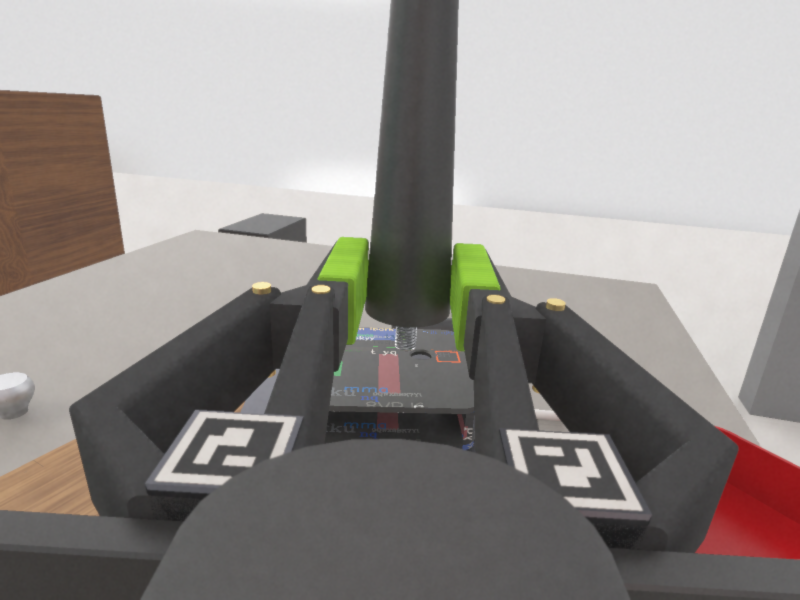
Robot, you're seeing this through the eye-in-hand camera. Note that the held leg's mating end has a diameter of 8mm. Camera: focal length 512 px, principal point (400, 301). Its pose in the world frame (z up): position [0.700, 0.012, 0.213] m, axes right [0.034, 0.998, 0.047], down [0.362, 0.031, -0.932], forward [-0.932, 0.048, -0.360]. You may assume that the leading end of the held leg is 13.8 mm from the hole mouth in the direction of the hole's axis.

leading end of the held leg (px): (405, 346)

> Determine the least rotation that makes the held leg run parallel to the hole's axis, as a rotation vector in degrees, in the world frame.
[0, -2, 0]

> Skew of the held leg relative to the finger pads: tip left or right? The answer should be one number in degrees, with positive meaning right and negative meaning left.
0

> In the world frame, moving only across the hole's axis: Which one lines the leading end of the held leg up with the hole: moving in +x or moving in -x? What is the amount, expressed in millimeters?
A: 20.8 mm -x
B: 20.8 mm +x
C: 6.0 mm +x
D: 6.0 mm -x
A
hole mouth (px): (421, 354)
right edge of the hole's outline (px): (431, 355)

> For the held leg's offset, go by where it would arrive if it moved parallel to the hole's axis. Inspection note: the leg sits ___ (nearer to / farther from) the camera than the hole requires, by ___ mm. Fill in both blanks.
Nearer to, 21.4 mm

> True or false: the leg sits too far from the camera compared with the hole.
False

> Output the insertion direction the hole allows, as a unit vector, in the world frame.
[0.00, 0.00, -1.00]

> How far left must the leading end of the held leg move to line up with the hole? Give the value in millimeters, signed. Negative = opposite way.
-6.5

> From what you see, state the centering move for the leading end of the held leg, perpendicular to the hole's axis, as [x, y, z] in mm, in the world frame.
[-20.8, 8.3, 0.0]
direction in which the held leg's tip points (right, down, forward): [-0.05, 0.92, 0.39]
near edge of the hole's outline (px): (421, 359)

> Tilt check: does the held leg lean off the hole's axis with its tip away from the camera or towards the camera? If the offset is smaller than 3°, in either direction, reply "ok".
ok

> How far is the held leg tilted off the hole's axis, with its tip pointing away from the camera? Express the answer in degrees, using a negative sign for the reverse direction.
+2
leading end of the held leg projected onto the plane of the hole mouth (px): (403, 378)
